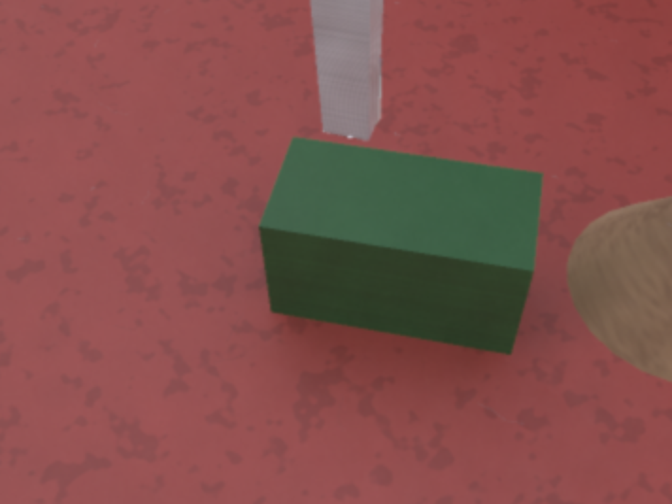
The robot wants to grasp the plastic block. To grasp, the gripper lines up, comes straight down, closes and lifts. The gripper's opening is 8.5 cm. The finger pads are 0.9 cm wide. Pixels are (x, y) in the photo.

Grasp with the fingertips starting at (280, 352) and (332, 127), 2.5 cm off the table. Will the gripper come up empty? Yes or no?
No
